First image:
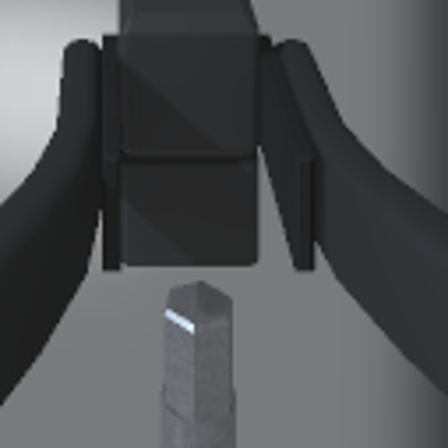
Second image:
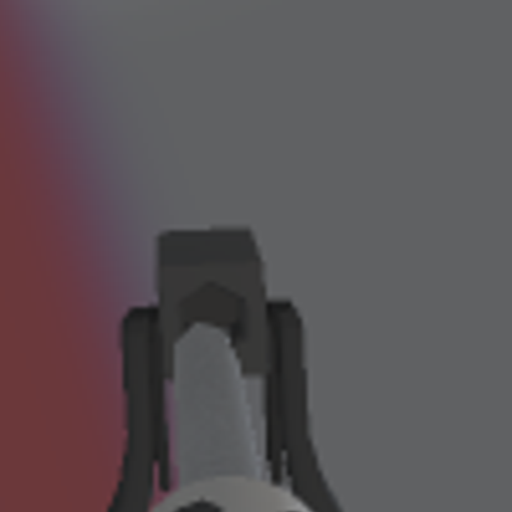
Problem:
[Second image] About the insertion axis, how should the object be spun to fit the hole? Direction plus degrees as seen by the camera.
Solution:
CW 12.1°
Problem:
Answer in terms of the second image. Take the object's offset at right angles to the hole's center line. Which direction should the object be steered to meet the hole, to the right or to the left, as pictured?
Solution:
It should be steered to the right.
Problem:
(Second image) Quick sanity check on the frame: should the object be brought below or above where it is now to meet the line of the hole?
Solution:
Above
